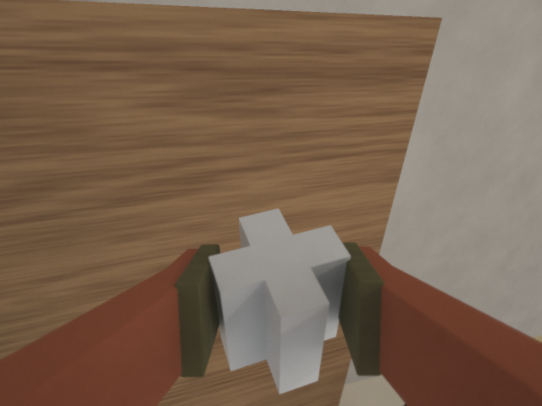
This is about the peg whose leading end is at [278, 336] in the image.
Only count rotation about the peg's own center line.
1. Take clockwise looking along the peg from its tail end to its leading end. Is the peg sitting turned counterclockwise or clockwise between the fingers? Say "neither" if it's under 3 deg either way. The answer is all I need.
counterclockwise

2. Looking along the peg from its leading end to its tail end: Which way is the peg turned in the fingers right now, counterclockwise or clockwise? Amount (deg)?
19.4 deg clockwise
